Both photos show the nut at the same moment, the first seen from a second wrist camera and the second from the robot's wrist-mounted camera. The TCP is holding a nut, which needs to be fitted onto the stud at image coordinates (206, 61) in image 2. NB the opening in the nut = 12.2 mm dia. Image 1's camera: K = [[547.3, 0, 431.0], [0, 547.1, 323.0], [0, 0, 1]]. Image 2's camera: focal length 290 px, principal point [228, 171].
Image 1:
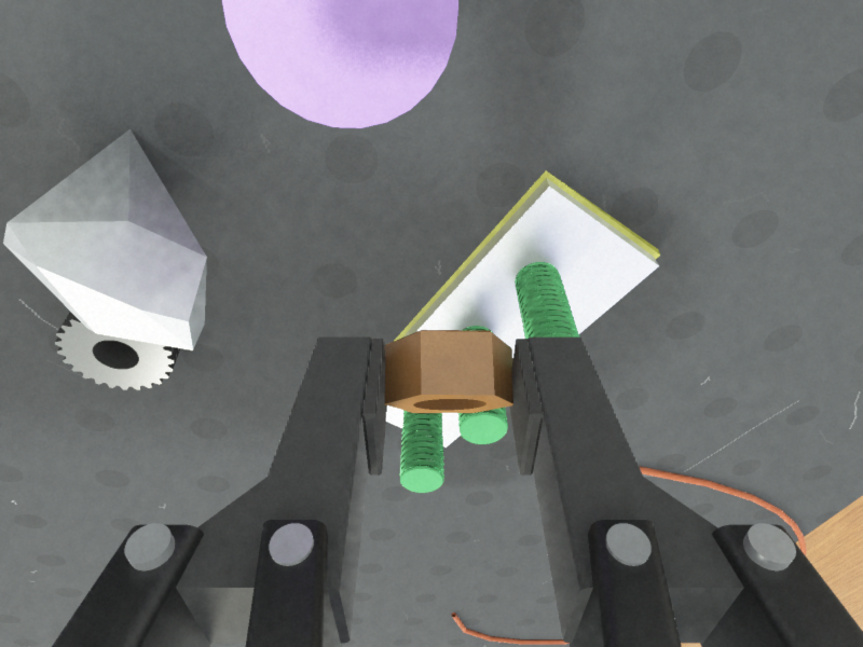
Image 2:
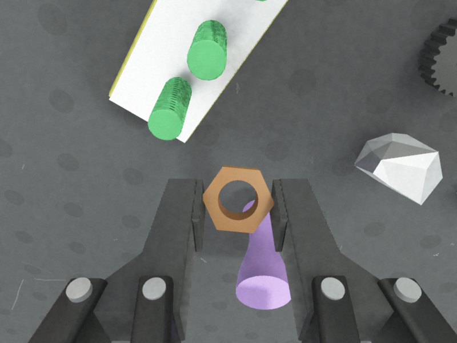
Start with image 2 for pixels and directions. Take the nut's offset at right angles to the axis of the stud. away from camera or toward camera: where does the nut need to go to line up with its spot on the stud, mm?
toward camera, 39.4 mm
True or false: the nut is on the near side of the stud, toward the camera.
False
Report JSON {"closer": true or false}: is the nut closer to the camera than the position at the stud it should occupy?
{"closer": false}
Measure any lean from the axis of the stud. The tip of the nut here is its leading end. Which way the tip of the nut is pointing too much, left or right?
It points too much to the right.
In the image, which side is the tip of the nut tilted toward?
Right
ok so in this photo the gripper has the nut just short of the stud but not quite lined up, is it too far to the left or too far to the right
too far to the right
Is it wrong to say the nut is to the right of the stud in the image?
No
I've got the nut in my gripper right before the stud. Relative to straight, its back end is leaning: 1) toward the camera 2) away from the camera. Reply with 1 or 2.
1
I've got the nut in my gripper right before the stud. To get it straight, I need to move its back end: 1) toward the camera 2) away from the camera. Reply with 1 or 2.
2
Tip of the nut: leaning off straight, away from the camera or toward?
Away
